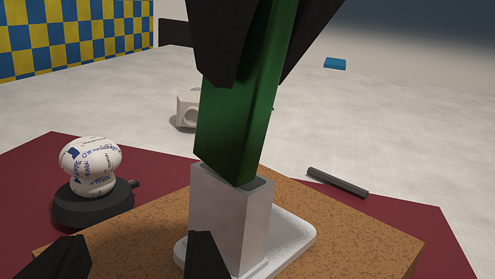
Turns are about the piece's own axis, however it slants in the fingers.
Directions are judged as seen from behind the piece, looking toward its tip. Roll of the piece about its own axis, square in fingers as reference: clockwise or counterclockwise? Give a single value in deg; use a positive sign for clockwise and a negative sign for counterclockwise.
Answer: -10.3
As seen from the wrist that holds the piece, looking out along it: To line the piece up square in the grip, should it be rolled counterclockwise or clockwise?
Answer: clockwise
